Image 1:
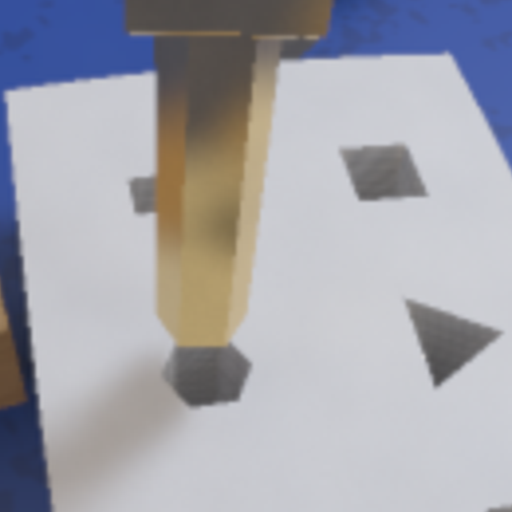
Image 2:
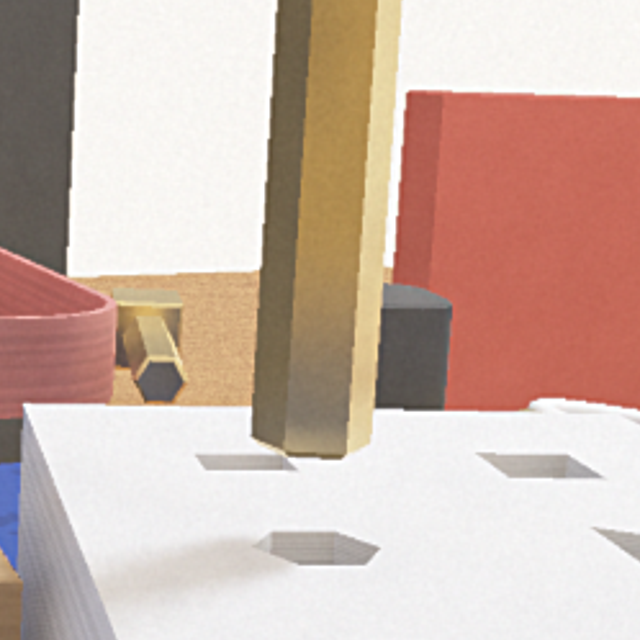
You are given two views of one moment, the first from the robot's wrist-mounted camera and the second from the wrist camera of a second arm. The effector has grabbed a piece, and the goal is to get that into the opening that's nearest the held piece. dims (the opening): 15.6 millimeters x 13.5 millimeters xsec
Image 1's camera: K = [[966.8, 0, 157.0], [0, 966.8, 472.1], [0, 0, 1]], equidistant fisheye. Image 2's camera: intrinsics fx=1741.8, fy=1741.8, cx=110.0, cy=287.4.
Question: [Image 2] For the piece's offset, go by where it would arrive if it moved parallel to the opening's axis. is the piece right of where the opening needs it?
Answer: no
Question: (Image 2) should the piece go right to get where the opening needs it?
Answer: yes
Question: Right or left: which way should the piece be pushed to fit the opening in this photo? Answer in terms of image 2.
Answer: It should be pushed to the right.
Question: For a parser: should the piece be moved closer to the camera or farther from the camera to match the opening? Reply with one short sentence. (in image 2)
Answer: It should be moved closer to the camera.
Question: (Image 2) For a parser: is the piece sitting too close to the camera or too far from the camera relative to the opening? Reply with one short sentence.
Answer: It is too far from the camera.
